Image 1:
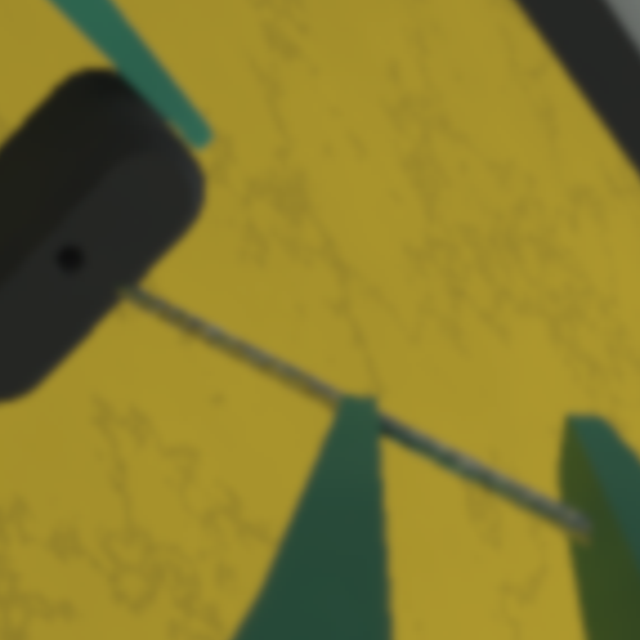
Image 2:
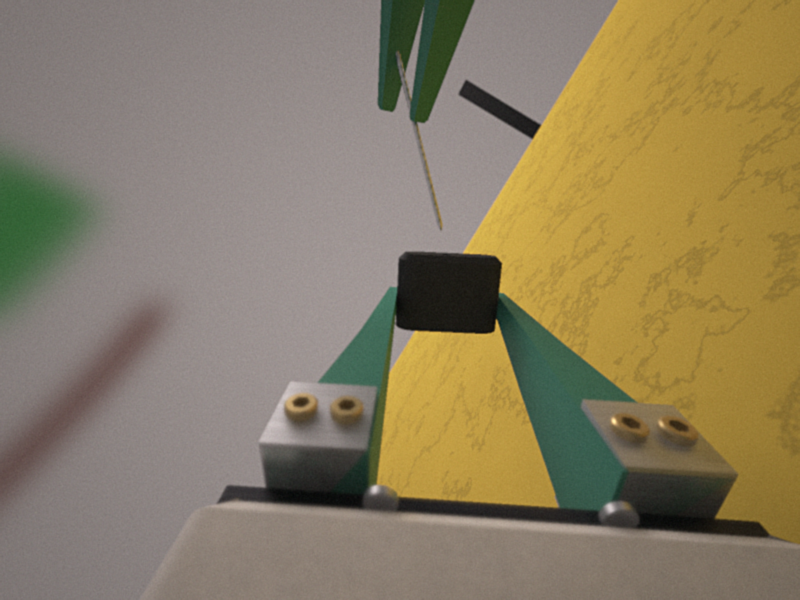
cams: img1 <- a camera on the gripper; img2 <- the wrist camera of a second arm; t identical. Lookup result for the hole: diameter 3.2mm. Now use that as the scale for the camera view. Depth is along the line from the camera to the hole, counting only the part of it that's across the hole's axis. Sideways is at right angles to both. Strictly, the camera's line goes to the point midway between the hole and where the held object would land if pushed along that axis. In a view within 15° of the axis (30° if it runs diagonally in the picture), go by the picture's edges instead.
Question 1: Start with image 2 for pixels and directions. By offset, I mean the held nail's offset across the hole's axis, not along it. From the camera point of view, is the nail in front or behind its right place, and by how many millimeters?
Behind, 2.4 mm
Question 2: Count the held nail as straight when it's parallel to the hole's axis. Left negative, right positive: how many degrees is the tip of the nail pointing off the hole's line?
18°
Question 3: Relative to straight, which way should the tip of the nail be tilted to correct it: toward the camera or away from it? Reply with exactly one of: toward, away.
away
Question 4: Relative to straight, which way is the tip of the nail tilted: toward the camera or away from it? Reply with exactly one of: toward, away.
toward
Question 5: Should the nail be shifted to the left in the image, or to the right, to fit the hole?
It should be shifted to the right.
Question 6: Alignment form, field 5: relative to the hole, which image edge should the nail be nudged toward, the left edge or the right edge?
Right edge
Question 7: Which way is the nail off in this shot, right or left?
It's off to the left.
